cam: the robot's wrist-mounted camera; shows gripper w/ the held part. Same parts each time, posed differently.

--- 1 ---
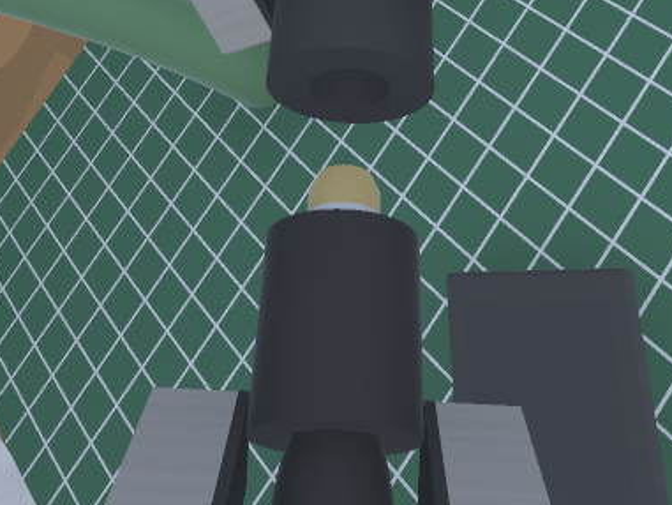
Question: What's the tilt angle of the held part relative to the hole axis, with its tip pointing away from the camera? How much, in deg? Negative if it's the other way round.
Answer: 5.1
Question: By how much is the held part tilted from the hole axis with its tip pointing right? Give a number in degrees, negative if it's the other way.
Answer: -0.5
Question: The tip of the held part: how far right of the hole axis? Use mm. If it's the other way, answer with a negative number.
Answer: -0.1
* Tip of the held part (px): [345, 176]
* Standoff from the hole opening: 6.9 mm

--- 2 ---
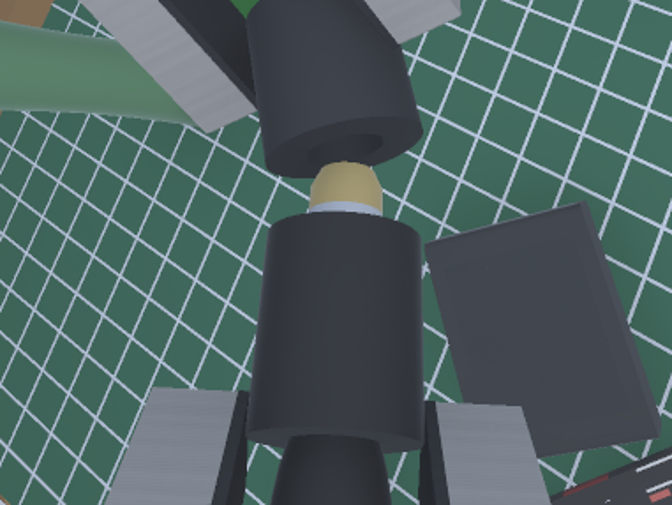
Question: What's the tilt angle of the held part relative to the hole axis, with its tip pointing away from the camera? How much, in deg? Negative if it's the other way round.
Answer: 6.3
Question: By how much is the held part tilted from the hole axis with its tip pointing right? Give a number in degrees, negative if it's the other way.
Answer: 13.7
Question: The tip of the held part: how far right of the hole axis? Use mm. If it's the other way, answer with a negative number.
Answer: -0.4
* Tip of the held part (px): [347, 172]
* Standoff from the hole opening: 2.4 mm

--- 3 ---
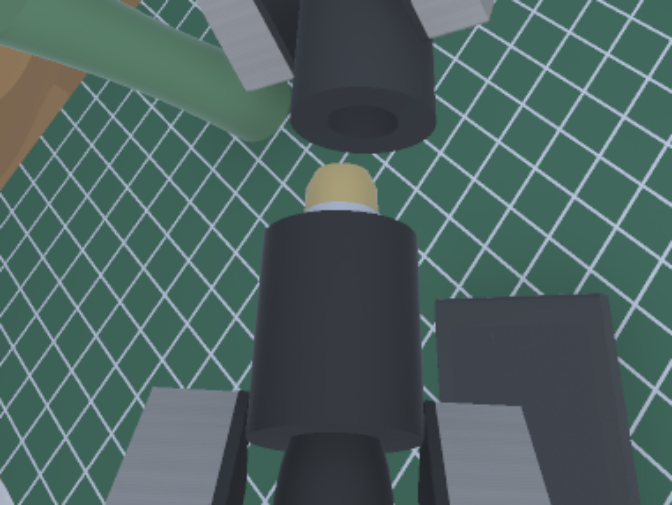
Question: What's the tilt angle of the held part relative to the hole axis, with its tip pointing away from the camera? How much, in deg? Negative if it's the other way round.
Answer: 0.8
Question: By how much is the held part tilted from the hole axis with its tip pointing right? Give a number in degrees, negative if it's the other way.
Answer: -0.8
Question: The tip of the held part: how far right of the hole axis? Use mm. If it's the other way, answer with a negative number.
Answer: -3.1
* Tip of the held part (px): [342, 174]
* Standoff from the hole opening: 10.4 mm

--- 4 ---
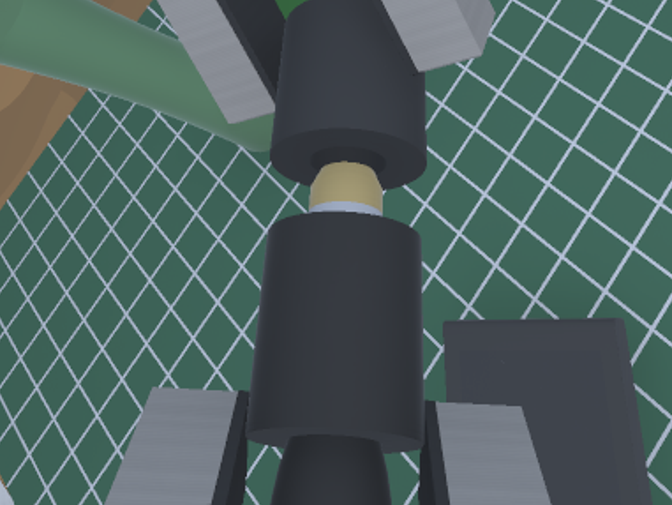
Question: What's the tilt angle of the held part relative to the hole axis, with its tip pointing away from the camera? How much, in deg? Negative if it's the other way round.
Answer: 0.0
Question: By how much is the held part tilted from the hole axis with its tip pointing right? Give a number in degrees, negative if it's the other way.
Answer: 0.0
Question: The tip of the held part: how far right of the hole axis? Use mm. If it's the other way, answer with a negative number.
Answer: 0.0
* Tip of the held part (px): [347, 172]
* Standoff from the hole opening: 1.6 mm

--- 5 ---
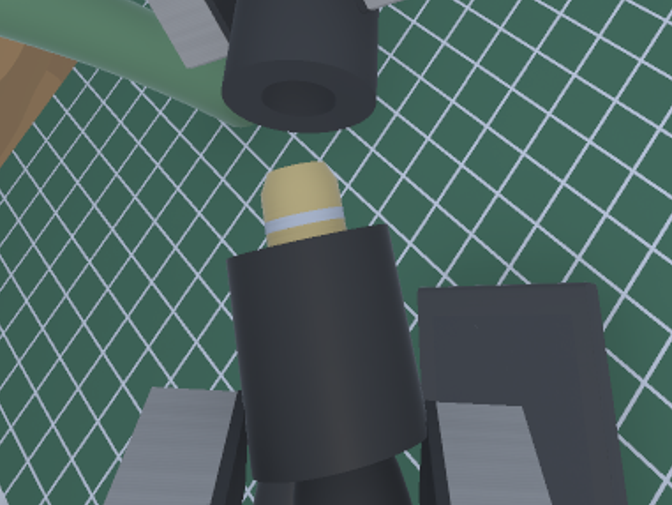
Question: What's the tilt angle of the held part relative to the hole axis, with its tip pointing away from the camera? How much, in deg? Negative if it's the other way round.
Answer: -14.8
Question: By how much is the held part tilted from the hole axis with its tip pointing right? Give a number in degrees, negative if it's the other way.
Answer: -15.2
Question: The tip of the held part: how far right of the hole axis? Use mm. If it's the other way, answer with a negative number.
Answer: 0.6
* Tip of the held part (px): [296, 168]
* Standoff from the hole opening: 12.8 mm

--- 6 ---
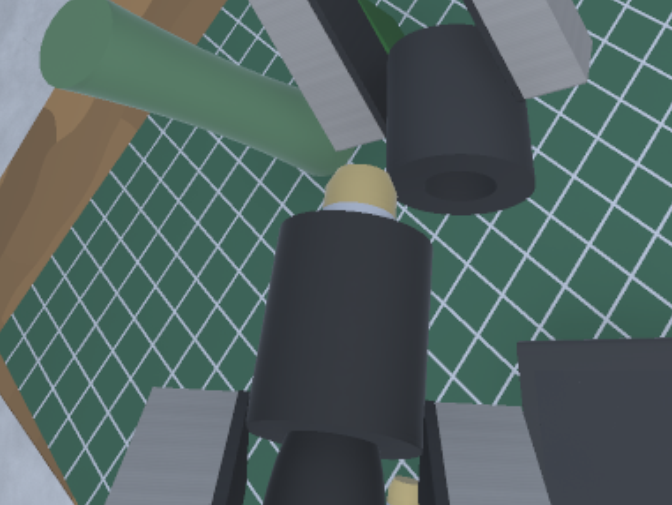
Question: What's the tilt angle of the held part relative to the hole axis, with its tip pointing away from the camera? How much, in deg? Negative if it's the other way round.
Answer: 0.0
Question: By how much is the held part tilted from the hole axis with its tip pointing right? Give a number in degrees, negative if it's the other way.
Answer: 4.5
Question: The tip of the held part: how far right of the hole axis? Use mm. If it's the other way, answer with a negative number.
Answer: -15.7
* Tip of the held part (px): [363, 175]
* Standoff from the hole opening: 2.5 mm

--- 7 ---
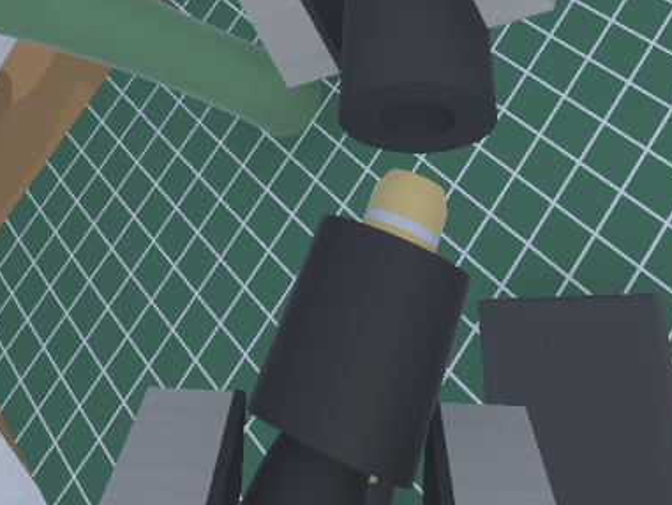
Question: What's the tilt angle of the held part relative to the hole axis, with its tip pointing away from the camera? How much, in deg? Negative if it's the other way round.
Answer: -7.8
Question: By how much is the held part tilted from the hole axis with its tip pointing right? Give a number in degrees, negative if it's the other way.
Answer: 20.4
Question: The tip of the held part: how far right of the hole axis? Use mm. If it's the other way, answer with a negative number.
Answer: -0.2
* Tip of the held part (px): [417, 181]
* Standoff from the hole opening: 9.6 mm

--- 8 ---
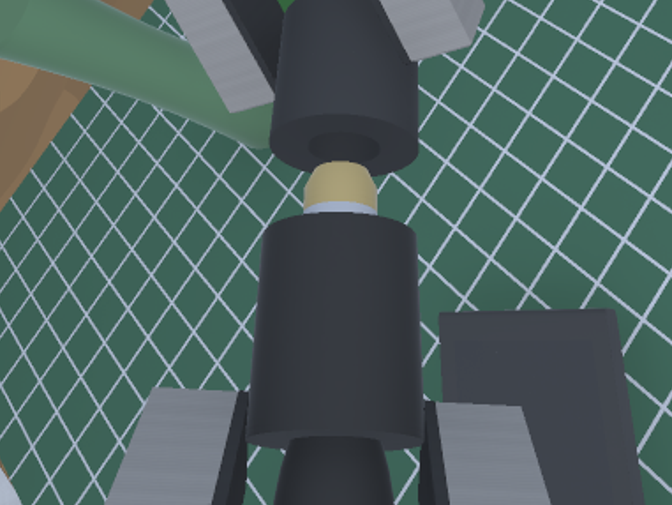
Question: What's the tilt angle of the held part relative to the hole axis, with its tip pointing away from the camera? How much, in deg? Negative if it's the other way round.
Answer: -0.7
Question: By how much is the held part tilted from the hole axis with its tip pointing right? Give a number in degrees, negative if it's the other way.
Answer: -1.9
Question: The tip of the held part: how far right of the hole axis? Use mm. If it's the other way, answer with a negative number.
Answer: -0.3
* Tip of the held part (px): [341, 172]
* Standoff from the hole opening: 5.8 mm
